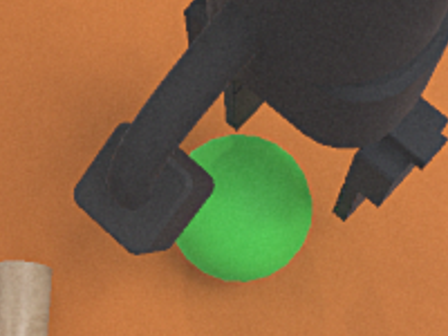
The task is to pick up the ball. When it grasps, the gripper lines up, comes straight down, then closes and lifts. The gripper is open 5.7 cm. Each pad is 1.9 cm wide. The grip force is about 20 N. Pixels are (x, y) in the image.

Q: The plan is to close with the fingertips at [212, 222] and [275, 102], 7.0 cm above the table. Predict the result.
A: The fingers miss it, and close on air.
